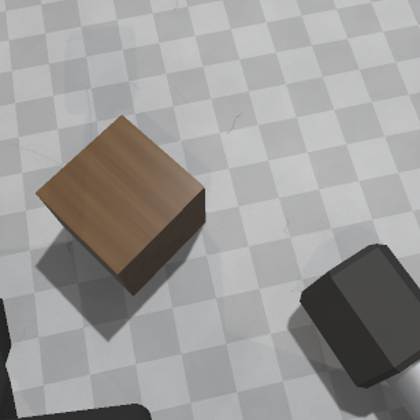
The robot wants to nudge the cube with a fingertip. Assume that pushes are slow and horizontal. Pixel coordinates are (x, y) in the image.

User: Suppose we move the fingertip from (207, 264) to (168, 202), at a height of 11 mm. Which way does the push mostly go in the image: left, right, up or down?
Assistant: up

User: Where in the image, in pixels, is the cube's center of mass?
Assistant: (127, 208)

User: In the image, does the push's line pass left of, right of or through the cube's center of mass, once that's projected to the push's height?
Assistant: Right of it

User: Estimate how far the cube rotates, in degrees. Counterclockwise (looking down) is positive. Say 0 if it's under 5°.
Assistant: 22
